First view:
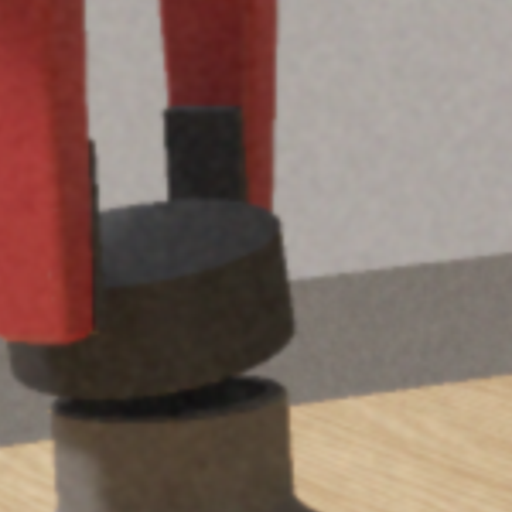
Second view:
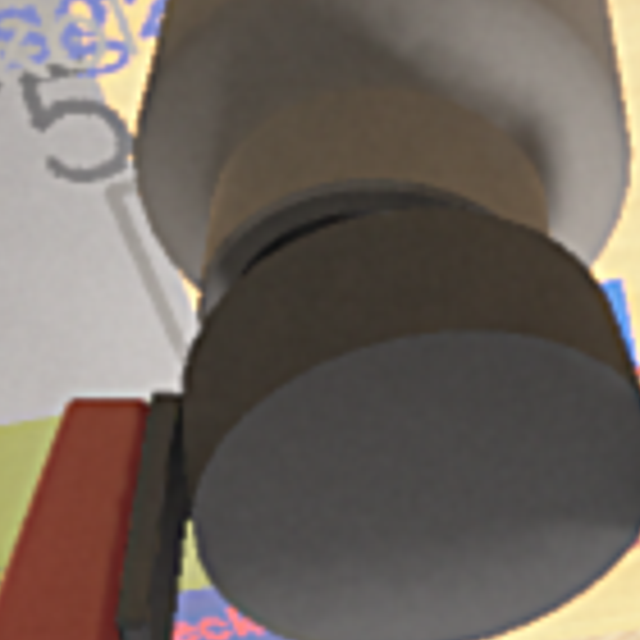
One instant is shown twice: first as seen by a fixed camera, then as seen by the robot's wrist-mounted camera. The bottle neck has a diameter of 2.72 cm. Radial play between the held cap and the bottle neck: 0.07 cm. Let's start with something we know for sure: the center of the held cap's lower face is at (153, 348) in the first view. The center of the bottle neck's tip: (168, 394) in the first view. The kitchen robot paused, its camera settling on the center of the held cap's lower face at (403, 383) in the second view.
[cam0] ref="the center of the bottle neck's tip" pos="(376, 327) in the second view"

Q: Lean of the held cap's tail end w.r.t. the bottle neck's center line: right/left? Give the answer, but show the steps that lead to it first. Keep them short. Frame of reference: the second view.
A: Leading end at (403, 383)
10 mm back along its center line: (426, 483)
If it were straight, that would be at (401, 484)
The difference has a component of 24.4 px right
At about 14.55 px/mm, that's 24.4 / 14.55 = 1.7 mm
Its tail end leans asin(1.7 / 10) = 10° that way, so its leading end points left
Final answer: Right
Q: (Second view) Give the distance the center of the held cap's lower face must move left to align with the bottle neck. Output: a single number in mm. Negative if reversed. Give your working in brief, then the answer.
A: Leading end at (403, 383), bottle neck at (376, 327)
Gap along the axis ≈ 5.5 mm
Pushed straight on, it lands at (403, 331)
Its miss has a component of 27.8 px right
Scale that way ≈ 13.28 px/mm
Offset = 27.8 / 13.28 = 2.1 mm
Final answer: 2.1
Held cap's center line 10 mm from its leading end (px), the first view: (140, 263)
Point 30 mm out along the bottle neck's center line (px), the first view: (151, 131)
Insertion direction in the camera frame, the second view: [-0.04, -0.71, 0.70]
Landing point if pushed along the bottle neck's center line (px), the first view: (156, 397)
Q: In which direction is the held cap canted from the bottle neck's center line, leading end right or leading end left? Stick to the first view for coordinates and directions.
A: Right
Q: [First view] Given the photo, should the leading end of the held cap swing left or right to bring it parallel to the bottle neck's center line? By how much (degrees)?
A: Left, 5°
